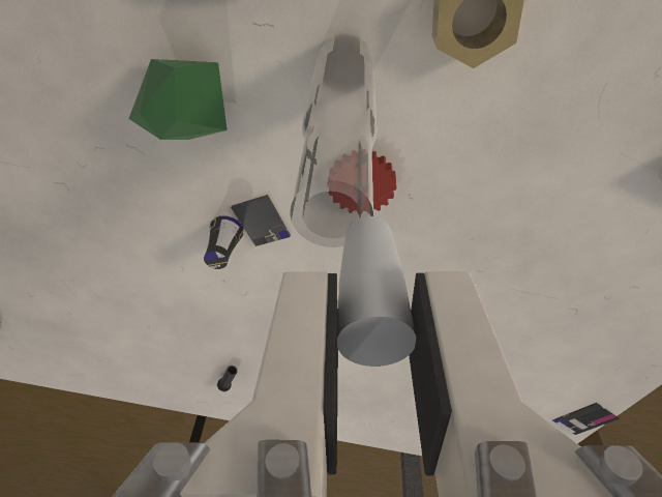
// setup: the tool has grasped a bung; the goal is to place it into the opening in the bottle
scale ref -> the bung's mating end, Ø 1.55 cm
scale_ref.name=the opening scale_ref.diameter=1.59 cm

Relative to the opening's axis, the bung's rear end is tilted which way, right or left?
Right

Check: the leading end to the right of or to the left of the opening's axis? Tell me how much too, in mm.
Right, 10.0 mm

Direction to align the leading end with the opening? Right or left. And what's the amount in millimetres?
Left, 10.0 mm

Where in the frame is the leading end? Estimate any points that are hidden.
(368, 234)

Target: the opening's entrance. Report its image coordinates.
(331, 215)

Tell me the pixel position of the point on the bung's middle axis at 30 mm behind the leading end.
(374, 320)

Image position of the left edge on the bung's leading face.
(345, 234)

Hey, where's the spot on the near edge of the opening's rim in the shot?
(331, 191)

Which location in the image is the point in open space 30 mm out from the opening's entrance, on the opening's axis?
(324, 297)

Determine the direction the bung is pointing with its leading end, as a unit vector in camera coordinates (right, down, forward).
[0.01, -0.65, 0.76]

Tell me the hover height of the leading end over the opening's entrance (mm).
4.0 mm

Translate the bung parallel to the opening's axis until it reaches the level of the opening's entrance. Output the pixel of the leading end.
(368, 225)

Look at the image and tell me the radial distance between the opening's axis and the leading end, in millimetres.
10.4 mm
